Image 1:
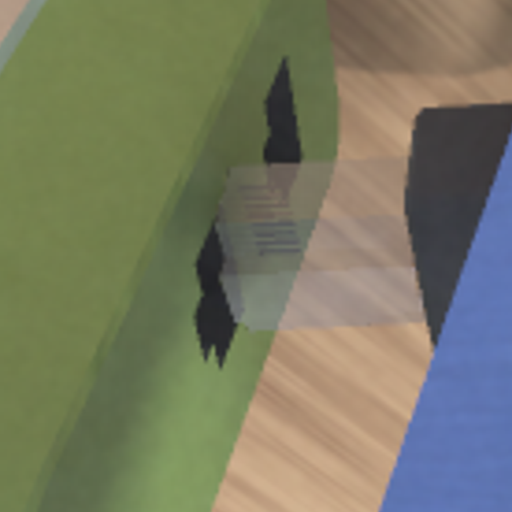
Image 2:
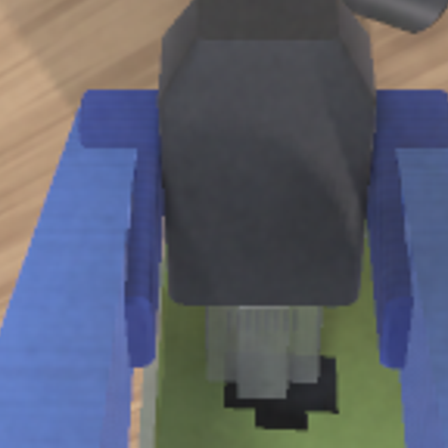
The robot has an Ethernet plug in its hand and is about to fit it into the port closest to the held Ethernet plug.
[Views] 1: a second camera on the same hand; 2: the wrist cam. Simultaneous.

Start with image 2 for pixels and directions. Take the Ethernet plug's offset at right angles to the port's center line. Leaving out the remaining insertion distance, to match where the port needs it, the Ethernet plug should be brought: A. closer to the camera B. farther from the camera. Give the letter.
A
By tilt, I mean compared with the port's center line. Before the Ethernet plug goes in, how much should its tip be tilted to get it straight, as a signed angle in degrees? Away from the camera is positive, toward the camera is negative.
+6.3°
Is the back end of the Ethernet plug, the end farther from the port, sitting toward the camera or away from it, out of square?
Away from it
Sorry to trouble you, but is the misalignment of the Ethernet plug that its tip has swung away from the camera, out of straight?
No
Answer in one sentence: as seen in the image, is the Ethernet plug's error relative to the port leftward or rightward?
Its error is leftward.
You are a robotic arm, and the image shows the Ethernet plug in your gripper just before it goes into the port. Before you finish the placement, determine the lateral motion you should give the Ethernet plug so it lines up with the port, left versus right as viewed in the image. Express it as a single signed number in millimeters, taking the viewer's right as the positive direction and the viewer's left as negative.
+2.4 mm
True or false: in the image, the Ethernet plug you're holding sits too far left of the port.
True
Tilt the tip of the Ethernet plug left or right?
Left
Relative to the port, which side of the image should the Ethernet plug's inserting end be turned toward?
Left
